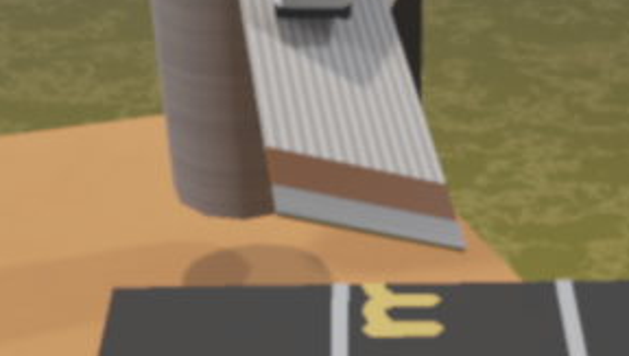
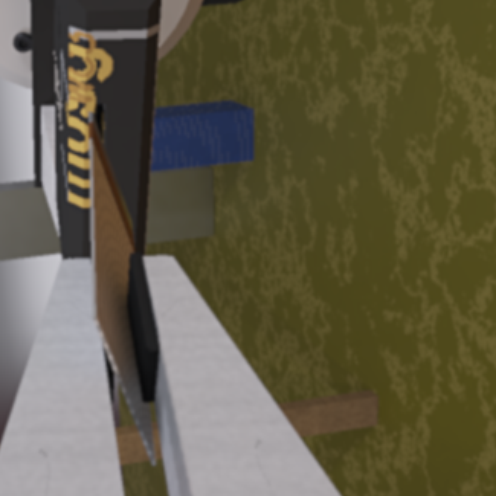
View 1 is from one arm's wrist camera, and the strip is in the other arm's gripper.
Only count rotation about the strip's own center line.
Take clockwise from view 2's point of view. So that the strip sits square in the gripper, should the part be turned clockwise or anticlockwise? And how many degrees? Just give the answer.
19° clockwise

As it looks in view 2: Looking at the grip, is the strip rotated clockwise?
no
